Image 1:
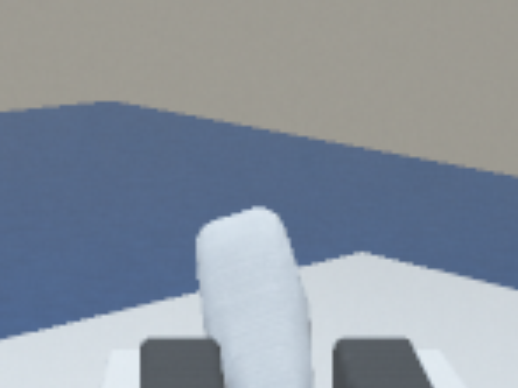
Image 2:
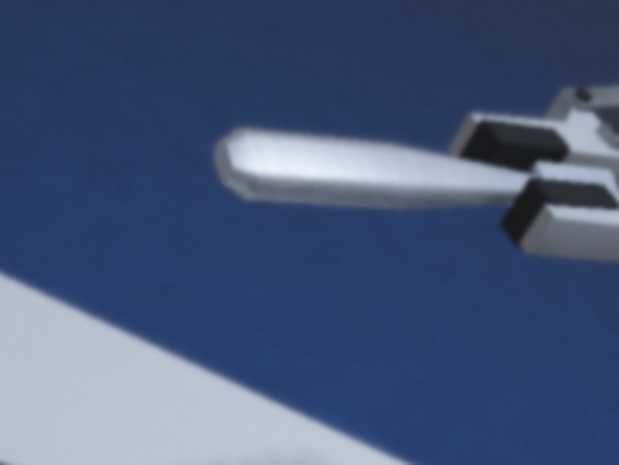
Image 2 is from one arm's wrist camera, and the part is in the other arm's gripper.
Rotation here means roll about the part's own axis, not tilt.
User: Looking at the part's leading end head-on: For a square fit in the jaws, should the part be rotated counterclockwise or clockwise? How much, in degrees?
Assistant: Counterclockwise, 19°
